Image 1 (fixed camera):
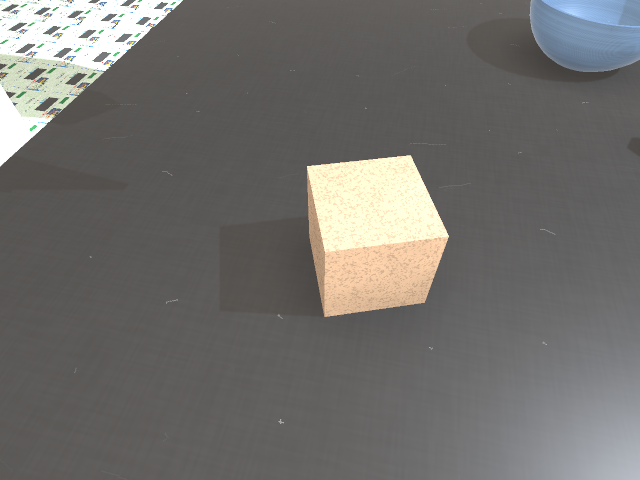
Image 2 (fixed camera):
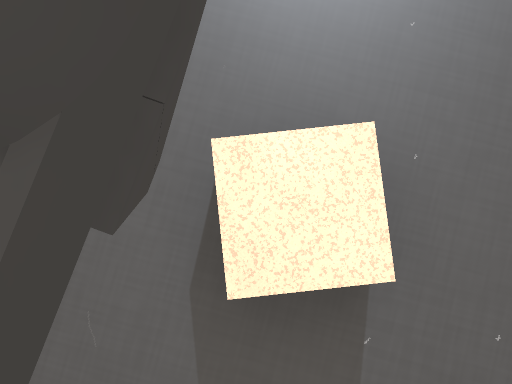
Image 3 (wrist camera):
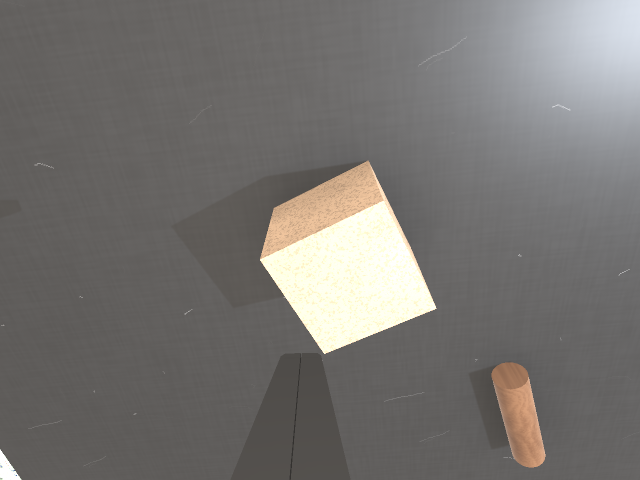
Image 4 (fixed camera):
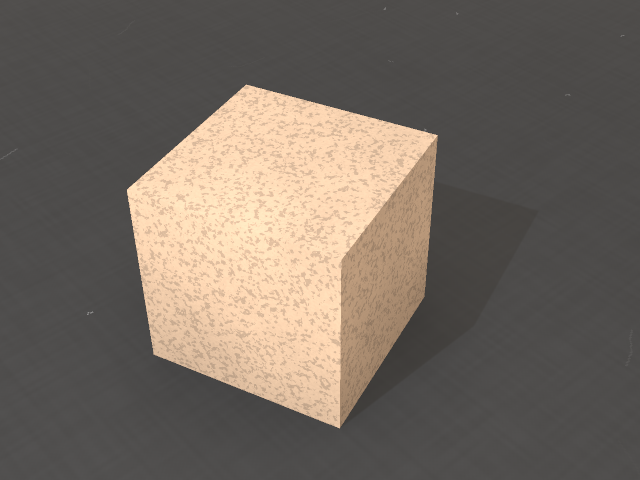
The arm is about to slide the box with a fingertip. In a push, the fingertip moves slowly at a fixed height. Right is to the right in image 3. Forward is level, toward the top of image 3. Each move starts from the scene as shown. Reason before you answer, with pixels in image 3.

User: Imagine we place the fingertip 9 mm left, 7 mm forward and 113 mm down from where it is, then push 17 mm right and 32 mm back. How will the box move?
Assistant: Center of mass: (347, 253)
Path: (291, 174) to (327, 236)
Looking along the push, its line passes 1 mm right of the center of mass.
That leaves almost no lever to turn it.
Answer: It slides along with almost no turn.

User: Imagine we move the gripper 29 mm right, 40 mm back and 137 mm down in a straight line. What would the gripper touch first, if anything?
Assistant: Path of the gripper's tip: (301, 361) to (363, 242)
Height above the table: 164 mm to 26 mm
After 106 mm, a finger hits the box at (355, 254).
Answer: The box
